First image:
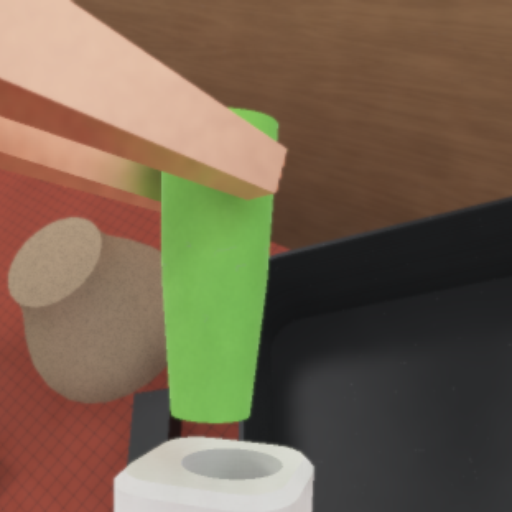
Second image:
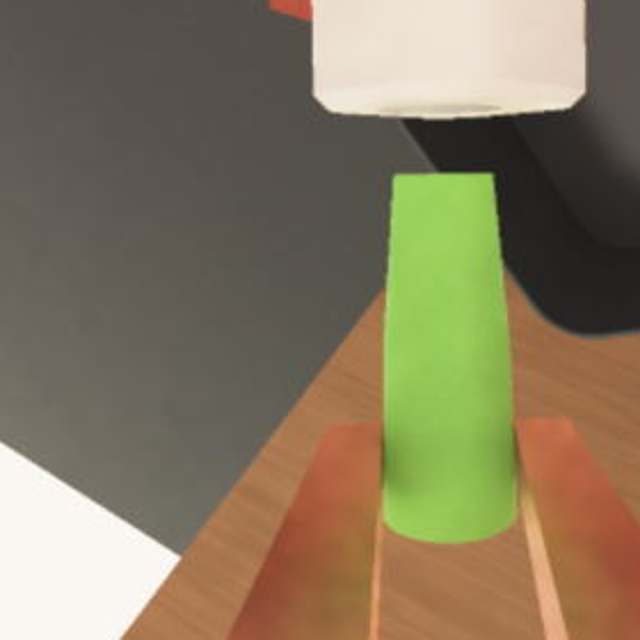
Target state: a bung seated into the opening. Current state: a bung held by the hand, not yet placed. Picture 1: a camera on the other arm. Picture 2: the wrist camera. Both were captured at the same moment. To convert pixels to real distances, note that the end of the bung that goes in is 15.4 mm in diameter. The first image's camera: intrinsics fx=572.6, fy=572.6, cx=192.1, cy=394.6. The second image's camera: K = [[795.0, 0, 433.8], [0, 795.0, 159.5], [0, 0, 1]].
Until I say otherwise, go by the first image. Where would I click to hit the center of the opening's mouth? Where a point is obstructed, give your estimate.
[231, 462]
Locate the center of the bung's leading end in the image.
[210, 413]
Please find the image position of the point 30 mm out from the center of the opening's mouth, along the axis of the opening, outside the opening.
[236, 267]
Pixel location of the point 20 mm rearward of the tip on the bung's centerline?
[214, 279]
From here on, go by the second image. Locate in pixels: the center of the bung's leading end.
[443, 174]
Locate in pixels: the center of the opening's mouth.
[439, 109]
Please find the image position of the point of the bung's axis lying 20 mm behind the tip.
[446, 338]
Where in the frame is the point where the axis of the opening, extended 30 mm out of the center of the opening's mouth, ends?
[444, 346]
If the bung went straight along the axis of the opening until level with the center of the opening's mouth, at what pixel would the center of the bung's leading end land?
[441, 107]
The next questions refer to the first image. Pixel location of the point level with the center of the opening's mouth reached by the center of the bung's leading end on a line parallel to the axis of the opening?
[209, 465]
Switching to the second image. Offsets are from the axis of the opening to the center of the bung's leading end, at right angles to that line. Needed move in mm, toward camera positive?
-3.9 mm
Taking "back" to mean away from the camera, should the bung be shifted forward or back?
back
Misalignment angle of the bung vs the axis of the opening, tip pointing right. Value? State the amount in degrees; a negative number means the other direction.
0.0
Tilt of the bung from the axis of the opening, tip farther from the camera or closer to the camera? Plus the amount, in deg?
0.8° closer
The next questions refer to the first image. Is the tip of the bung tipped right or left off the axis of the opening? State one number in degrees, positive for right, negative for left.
-0.7
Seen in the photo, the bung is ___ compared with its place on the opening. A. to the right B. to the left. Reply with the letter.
B
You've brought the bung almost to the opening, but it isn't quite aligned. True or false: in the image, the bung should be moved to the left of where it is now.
False
